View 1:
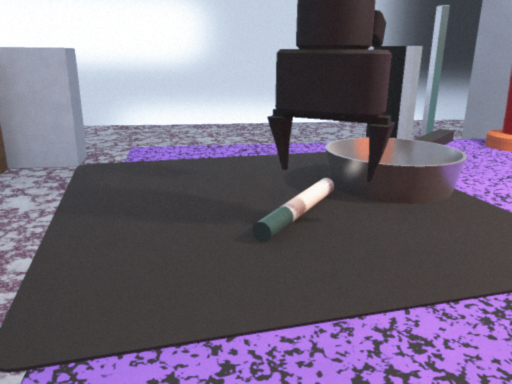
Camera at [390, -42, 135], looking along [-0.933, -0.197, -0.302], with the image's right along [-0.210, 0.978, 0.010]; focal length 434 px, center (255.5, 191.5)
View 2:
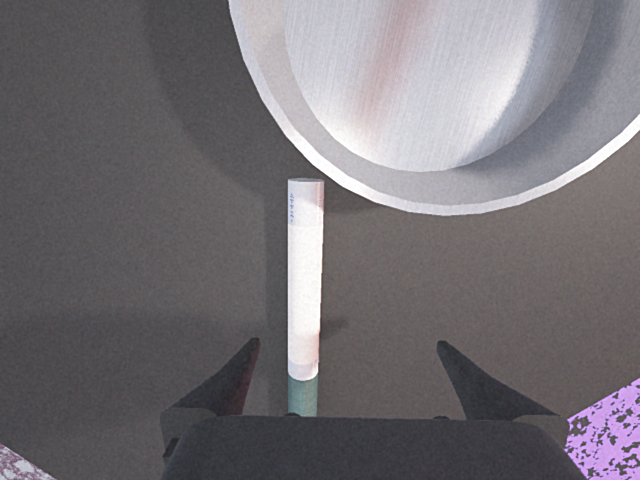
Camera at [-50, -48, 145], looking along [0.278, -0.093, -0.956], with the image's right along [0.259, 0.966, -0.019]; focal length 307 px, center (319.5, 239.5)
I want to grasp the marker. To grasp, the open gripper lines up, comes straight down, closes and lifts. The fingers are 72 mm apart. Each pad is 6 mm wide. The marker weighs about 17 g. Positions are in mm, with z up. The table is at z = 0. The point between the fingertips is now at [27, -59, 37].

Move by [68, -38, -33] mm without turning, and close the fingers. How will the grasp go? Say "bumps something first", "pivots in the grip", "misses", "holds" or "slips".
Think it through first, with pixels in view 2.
Open fingertips: [246, 418] and [369, 420]
Their height above the table: 4 mm
Way in: clear.
The fingers overlap it by 13 mm from their tips.
Width at the pads: 15 mm
Once gripped, the pads press on it head-on.
Weight: about 17 g
Center of mass: [303, 320], 69 mm horizontally from the middle of where it's gripped
The pads can hold that.
Answer: holds
